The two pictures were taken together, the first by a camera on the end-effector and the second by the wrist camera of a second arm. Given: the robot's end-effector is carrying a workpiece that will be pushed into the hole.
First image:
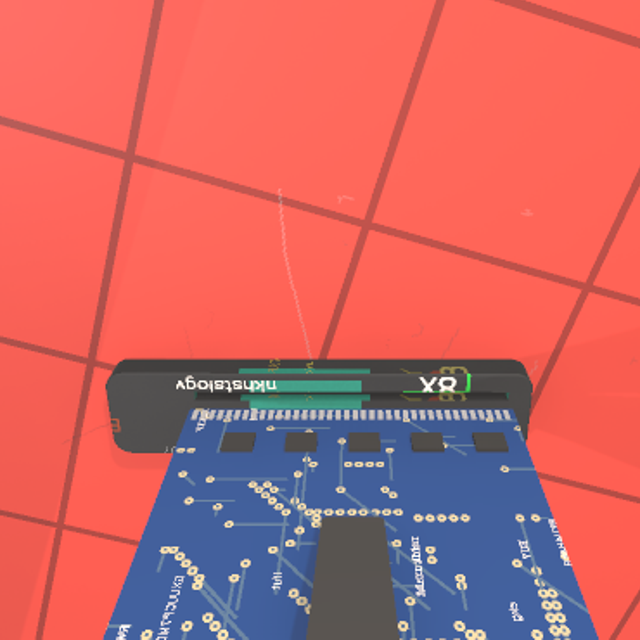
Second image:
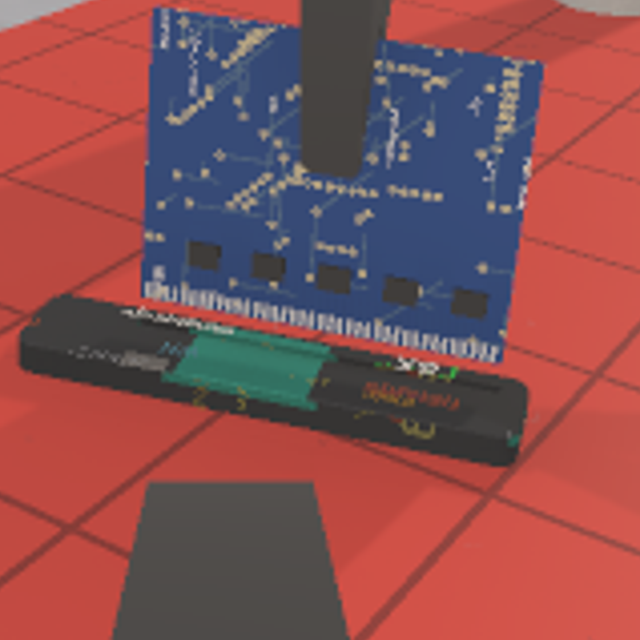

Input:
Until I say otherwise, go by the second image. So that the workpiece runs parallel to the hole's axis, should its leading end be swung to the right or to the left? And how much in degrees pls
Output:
0°
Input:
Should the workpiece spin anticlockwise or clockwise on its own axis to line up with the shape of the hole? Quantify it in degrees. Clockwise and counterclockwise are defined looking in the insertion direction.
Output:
0°
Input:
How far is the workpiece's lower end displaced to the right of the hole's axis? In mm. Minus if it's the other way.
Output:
0
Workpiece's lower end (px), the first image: (351, 411)
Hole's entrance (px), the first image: (351, 396)
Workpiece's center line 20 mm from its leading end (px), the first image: (351, 469)
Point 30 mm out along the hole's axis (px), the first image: (350, 482)
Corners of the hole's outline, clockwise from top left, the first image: (197, 391), (505, 392), (504, 400), (198, 400)
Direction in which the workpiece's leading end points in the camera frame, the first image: [0.00, -0.35, 0.94]
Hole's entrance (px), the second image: (314, 354)
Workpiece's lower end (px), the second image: (316, 328)
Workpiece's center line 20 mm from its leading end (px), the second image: (324, 242)
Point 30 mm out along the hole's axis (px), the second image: (325, 226)
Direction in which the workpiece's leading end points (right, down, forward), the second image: [-0.06, 0.92, 0.38]
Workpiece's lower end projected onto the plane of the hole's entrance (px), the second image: (314, 354)
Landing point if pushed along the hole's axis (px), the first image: (351, 396)
